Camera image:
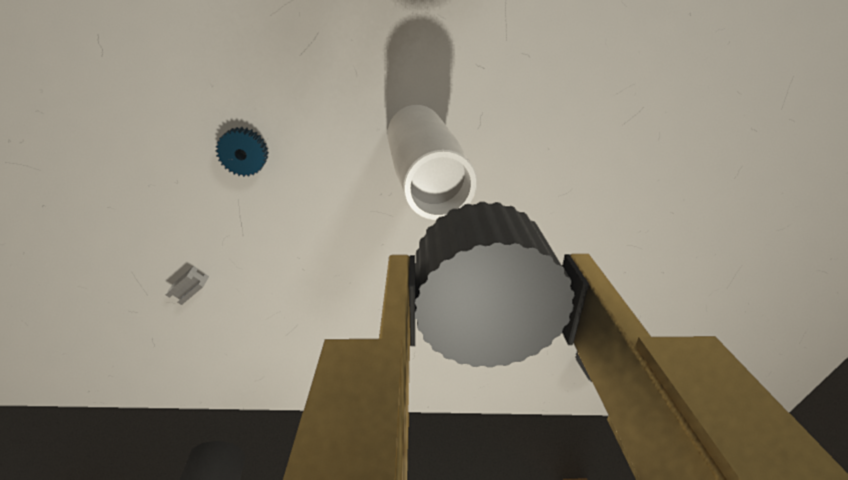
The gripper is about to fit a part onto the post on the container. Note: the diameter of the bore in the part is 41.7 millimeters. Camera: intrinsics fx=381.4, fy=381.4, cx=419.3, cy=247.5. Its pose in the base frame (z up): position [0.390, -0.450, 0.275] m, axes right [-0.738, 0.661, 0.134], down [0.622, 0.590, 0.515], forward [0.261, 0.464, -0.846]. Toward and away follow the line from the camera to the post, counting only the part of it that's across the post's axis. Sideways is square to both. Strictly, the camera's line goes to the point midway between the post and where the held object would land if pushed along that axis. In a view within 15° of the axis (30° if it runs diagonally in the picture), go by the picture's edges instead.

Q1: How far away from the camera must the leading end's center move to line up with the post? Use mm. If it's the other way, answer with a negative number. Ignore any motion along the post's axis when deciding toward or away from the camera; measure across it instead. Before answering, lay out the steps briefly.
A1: Leading end at (480, 261), post at (440, 187)
Gap along the axis ≈ 77.2 mm
Pushed straight on, it lands at (440, 181)
Its miss has a component of 5.7 px towards the camera
Scale that way ≈ 1.75 px/mm
Offset = 5.7 / 1.75 = 3.3 mm
Answer: 3.3
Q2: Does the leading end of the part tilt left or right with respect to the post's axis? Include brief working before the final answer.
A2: Leading end at (480, 261)
20 mm back along its center line: (489, 296)
If it were straight, that would be at (497, 297)
The difference has a component of 7.1 px left
At about 3.29 px/mm, that's 7.1 / 3.29 = 2.2 mm
Its back end leans asin(2.2 / 20) = 6° that way, so its leading end points right
Answer: right
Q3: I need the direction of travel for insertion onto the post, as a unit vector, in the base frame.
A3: [0.00, 0.00, -1.00]
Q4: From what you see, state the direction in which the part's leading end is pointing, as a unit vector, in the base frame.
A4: [-0.08, 0.10, -0.99]
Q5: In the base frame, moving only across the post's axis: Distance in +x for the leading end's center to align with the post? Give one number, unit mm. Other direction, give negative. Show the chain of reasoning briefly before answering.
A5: Move right ≈ -1.3 mm, along [-0.96, 0.28, 0.00]
Move away from the camera ≈ 3.3 mm, along [0.28, 0.96, 0.00]
x: -1.3 × -0.96 + 3.3 × 0.28 = 2.2 mm
Answer: 2.2
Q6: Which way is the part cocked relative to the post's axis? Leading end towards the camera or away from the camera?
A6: away
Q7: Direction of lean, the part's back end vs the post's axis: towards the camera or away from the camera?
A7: towards
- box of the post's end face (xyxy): [405, 151, 476, 219]
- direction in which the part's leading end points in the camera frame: [-0.01, -0.50, 0.86]
